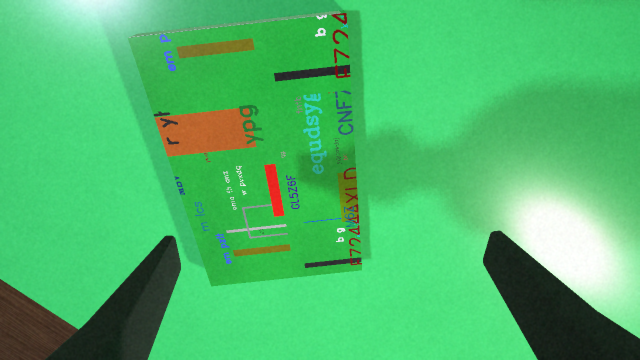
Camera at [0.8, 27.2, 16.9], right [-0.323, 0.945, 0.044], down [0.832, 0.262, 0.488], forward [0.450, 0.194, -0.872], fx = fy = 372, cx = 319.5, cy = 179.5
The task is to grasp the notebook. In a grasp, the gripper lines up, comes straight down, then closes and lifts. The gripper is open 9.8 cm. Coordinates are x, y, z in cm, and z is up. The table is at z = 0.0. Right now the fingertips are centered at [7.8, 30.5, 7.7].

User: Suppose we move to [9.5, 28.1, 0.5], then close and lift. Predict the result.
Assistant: It's held firmly, and lifts cleanly.

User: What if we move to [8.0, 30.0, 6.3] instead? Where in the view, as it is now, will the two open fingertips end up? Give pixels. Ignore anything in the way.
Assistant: [174, 224] and [453, 220]

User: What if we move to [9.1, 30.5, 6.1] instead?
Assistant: [184, 248] and [449, 244]

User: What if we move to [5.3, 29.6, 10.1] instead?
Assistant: [121, 226] and [552, 220]

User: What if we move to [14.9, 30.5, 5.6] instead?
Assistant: [167, 339] and [384, 333]
